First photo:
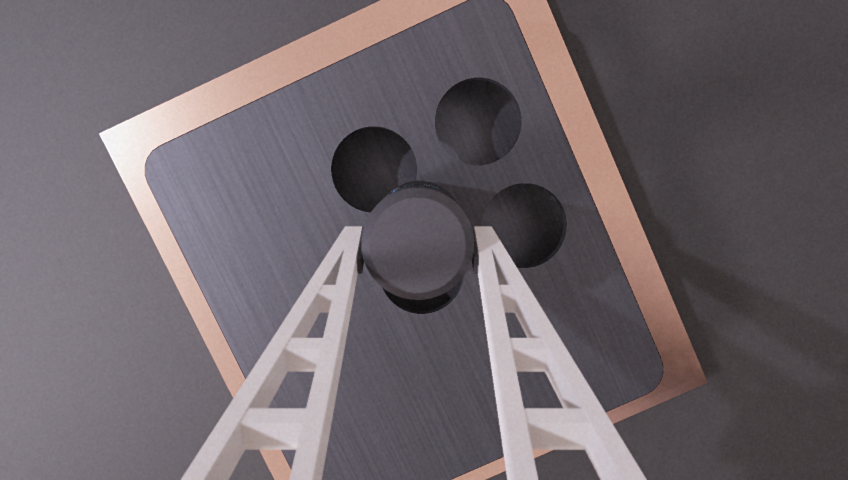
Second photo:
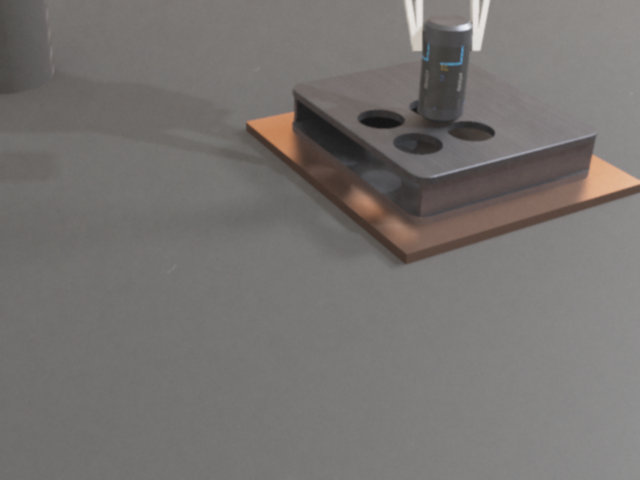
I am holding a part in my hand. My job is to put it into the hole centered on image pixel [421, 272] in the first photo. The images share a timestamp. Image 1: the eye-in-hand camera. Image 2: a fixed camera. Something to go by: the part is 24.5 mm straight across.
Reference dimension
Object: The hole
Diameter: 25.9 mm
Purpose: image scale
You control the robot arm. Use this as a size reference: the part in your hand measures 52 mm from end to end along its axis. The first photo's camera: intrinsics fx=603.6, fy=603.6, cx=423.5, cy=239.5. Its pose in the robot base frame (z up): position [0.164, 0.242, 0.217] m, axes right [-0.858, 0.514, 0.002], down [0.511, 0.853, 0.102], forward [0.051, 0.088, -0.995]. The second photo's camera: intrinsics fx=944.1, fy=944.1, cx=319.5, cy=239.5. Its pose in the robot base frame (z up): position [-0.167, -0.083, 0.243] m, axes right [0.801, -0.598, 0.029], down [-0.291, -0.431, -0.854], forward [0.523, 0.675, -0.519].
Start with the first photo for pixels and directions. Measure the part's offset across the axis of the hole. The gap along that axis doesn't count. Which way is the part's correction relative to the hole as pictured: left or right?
Right

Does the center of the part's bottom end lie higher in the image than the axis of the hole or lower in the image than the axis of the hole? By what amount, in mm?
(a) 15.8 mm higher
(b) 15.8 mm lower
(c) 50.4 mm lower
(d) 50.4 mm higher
a

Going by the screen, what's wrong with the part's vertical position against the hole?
It's high

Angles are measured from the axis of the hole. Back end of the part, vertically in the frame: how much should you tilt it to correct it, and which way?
2°, up

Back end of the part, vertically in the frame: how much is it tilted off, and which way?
2°, down
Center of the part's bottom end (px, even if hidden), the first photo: (419,221)
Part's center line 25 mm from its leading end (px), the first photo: (418,231)
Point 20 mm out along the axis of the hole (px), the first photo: (421,283)
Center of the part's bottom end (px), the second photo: (439,115)
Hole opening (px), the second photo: (432,107)
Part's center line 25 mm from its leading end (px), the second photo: (444,70)
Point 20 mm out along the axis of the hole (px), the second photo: (435,73)
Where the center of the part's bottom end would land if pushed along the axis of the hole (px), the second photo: (439,119)
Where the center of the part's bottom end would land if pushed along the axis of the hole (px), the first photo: (419,220)

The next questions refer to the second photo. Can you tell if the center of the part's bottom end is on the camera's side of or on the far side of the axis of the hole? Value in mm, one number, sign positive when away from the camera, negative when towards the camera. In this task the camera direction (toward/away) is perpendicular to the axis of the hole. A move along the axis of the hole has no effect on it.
-15.2

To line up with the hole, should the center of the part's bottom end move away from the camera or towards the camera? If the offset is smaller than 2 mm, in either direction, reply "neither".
Away
